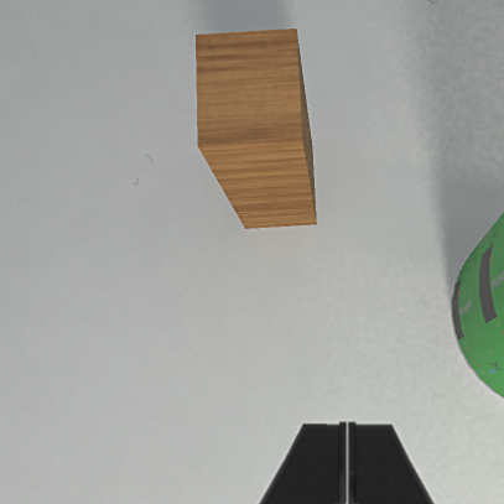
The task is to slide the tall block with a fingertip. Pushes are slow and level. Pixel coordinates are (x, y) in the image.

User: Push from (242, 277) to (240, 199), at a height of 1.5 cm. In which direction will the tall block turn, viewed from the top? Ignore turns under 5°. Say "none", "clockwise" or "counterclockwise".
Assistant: clockwise
